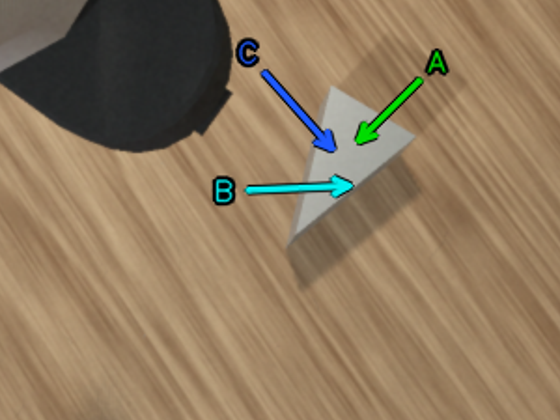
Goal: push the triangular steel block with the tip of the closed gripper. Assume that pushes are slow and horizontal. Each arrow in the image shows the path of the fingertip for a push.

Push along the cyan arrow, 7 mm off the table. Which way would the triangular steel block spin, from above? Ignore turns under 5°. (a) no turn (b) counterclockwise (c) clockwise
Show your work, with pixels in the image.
The push goes from (248, 190) to (349, 185).
In the image, it goes mostly right.
The center of mass is at (341, 160). Projected to the push's height, it's at (338, 164).
The push's line passes below the center of mass.
Pushing right, below the center of mass, turns it counterclockwise.
Answer: b
